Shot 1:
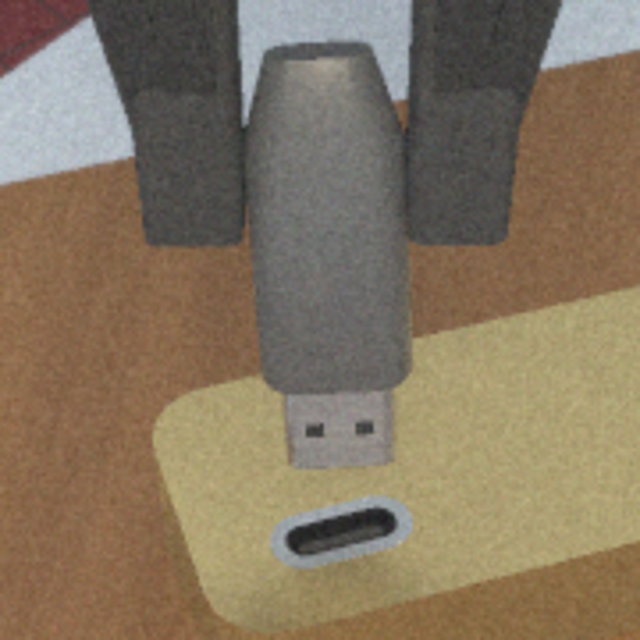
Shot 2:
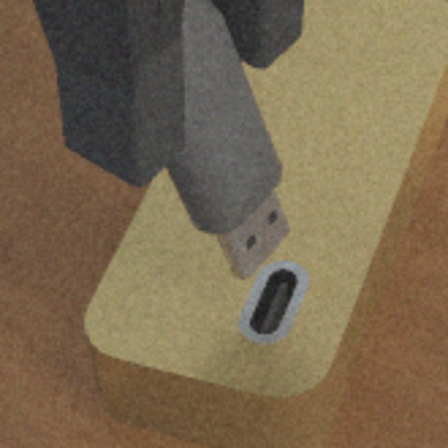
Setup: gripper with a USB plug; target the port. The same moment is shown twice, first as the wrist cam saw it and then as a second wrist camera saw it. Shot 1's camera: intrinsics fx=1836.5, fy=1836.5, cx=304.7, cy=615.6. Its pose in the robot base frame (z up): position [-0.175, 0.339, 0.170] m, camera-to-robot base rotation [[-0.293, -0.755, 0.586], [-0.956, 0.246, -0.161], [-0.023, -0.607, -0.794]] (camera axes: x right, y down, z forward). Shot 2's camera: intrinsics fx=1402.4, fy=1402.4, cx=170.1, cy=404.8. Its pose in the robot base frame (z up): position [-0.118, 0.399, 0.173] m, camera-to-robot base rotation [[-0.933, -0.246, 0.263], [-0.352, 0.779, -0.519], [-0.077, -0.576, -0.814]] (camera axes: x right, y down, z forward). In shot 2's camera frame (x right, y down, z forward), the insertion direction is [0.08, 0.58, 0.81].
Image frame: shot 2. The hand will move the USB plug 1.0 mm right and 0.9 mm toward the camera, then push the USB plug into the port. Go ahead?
No. Tilt the USB plug's top 17 deg right and 10 deg toward the camera, pivoting on its tip. Twist it 17 deg counterclockwise, as seen from its top. Then make that move, and guide it straight in.
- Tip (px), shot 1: [342, 461]
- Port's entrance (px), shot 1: [341, 531]
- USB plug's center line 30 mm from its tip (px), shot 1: [318, 59]
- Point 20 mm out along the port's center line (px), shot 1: [339, 344]
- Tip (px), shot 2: [262, 252]
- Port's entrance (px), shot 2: [274, 301]
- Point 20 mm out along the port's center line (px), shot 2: [270, 162]
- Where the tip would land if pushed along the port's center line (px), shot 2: [264, 295]
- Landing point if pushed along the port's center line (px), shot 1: [343, 518]
